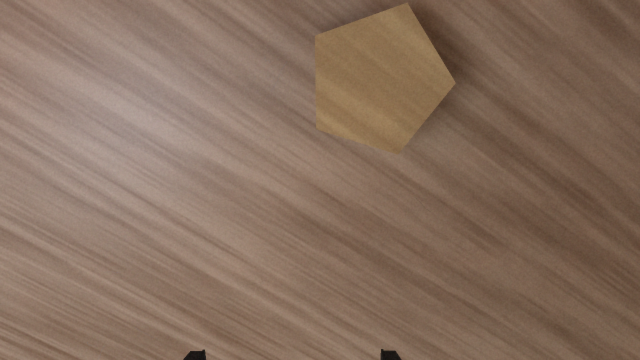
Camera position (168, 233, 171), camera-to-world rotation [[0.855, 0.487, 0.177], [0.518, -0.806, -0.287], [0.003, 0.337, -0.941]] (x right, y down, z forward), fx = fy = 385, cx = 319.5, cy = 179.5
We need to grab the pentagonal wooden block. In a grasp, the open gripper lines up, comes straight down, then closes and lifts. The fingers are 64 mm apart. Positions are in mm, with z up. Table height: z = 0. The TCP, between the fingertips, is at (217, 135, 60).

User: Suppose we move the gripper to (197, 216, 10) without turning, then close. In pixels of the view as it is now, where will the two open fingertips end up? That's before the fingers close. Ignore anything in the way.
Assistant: (278, 117) and (431, 116)

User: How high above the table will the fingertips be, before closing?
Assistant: 10 mm

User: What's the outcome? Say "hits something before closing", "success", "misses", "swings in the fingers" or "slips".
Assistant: success

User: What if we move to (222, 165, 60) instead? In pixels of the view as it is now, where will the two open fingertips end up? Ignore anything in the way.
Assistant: (258, 305) and (442, 305)

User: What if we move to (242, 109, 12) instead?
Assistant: (255, 340) and (379, 339)
